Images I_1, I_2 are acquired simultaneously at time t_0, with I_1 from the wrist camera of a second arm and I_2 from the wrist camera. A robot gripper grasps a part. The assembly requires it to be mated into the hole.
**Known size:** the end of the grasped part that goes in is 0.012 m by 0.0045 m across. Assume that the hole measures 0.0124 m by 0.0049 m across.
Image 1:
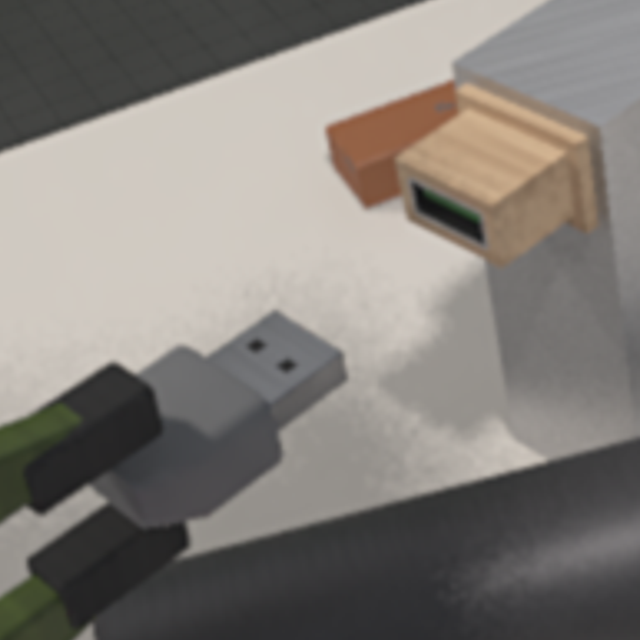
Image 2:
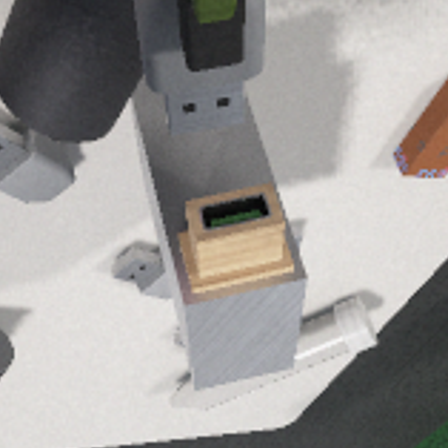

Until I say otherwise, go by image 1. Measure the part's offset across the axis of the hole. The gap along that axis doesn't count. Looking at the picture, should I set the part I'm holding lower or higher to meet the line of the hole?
higher

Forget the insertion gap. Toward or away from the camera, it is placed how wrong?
Too much toward the camera

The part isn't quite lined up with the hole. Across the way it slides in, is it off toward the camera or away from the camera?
toward
